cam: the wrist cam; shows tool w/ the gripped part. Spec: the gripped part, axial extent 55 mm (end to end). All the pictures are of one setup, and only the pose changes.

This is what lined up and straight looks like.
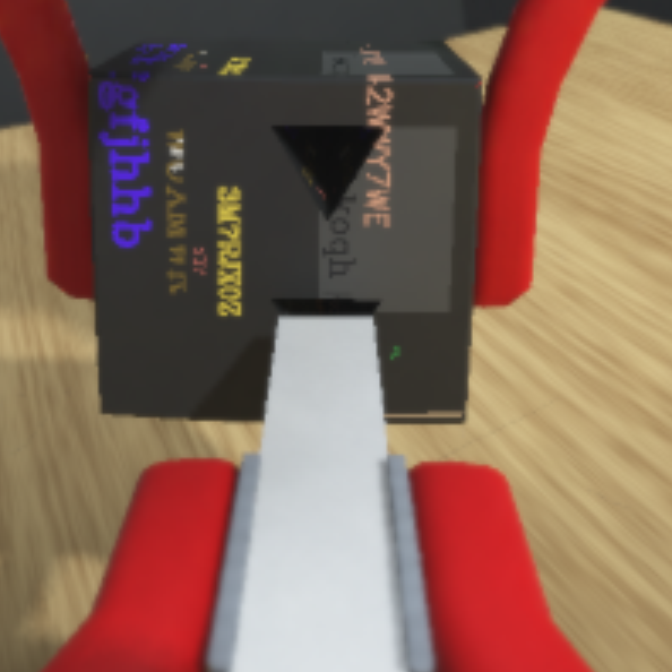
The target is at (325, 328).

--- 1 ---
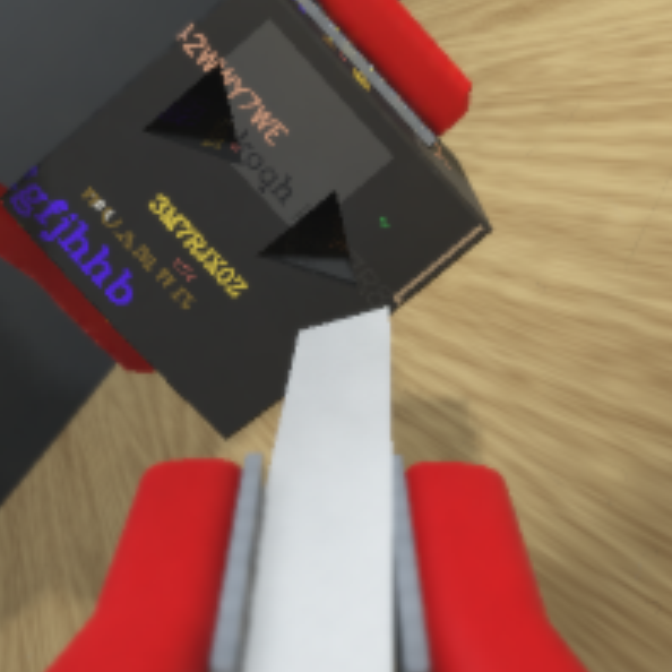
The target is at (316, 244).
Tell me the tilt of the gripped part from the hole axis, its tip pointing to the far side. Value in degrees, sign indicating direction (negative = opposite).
0
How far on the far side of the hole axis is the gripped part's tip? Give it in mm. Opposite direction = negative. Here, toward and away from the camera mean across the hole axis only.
+6.9
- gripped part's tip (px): (352, 340)
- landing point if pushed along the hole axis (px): (351, 307)
